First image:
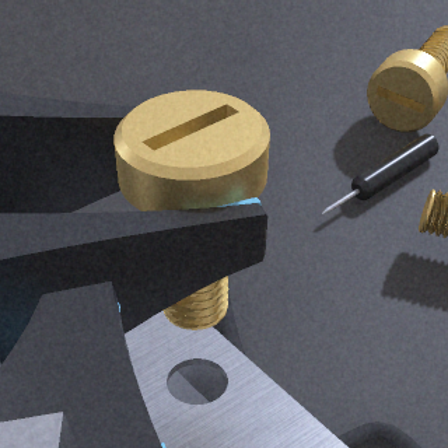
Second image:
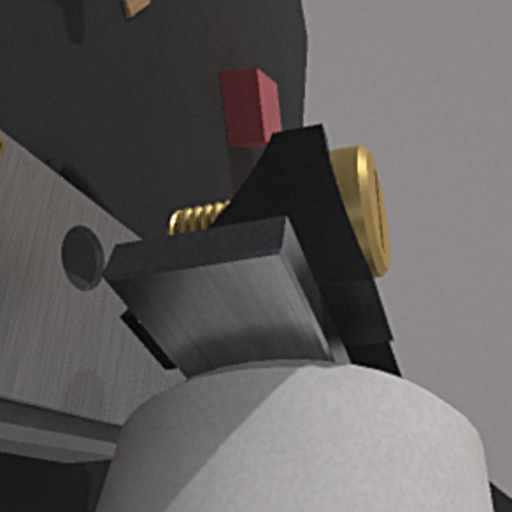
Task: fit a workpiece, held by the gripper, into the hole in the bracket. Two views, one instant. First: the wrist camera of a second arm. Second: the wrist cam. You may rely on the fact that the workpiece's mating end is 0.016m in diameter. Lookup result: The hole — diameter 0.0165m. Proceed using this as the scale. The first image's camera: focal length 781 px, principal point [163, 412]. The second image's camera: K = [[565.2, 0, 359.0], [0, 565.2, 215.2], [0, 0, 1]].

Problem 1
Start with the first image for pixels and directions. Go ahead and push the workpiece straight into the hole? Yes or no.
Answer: Yes. It's lined up and straight, so slide it straight in.
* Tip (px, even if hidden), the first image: [195, 308]
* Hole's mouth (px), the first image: [197, 381]
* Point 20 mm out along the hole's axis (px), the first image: [196, 327]
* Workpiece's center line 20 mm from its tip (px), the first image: [193, 242]
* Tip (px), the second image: [183, 241]
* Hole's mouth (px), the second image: [84, 258]
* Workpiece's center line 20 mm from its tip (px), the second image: [261, 228]
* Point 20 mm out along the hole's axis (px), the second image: [158, 245]
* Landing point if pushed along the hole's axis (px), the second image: [84, 258]
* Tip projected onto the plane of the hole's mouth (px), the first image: [197, 381]
